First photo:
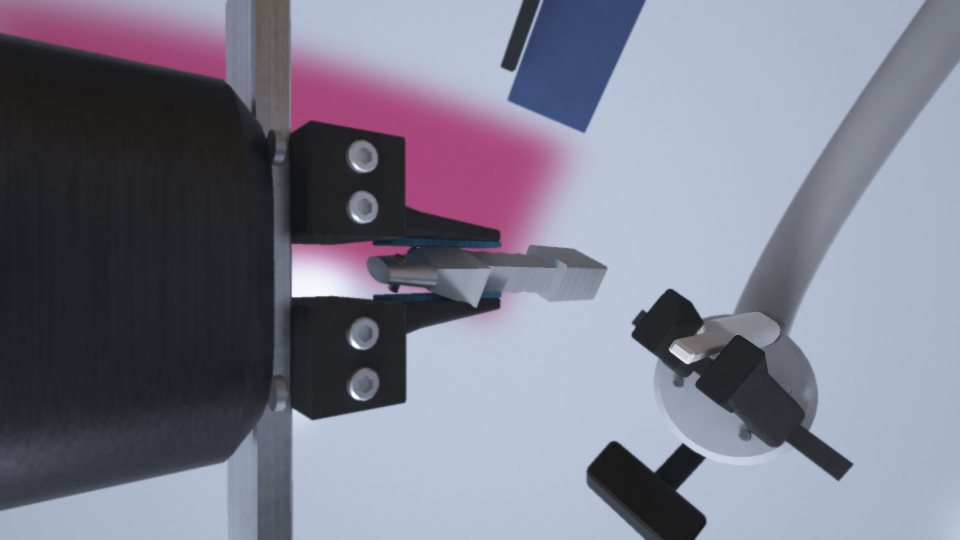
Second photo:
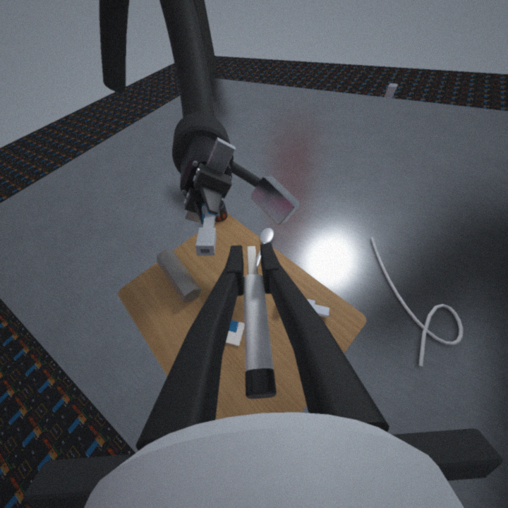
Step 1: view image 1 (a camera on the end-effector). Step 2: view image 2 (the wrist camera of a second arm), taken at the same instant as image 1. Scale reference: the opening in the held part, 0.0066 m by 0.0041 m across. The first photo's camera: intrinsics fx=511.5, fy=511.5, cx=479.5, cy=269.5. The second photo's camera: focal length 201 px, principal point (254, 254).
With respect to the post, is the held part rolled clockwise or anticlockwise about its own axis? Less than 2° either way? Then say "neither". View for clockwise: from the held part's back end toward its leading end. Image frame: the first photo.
Anticlockwise

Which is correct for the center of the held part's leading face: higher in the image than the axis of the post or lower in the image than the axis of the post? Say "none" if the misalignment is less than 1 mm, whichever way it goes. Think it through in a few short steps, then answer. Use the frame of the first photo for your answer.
Leading end at (582, 273), post at (680, 352)
Gap along the axis ≈ 0.7 mm
Pushed straight on, it lands at (584, 273)
Its miss has a component of 87.8 px toward the top of the picture
Scale that way ≈ 3.67 px/mm
Offset = 87.8 / 3.67 = 23.9 mm
=> Higher

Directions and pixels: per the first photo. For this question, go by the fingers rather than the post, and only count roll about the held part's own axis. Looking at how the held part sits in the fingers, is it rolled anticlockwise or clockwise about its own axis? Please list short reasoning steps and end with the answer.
Across its leading end, its midline runs from (575, 290) to (590, 257)
Square in the fingers, that would run from (582, 292) to (583, 255)
So it's rolled about 26° clockwise
=> Clockwise

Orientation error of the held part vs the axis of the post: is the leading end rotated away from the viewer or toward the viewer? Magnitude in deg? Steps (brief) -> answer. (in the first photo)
If it were straight, the held part would be seen about 30° from end-on
It's seen about 31° from end-on
Its back end leans 31 - 30 = 1° away from the viewer, so its leading end points toward the viewer
=> Toward, 1°

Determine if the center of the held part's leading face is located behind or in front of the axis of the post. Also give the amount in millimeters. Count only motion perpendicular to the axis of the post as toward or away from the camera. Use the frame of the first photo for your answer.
Behind, 24.7 mm

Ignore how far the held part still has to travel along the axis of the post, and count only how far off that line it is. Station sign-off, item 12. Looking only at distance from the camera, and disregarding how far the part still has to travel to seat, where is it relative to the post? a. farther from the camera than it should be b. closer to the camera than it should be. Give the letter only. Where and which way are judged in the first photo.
a

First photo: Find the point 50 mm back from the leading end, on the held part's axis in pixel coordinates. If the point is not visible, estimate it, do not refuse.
(464, 271)

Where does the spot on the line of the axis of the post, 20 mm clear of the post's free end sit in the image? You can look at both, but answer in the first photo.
(648, 361)

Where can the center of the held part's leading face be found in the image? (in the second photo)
(205, 251)

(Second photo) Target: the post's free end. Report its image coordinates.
(251, 247)

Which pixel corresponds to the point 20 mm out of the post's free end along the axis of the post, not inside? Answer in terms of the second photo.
(249, 230)

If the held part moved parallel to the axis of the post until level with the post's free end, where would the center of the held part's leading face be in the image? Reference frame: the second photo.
(204, 251)
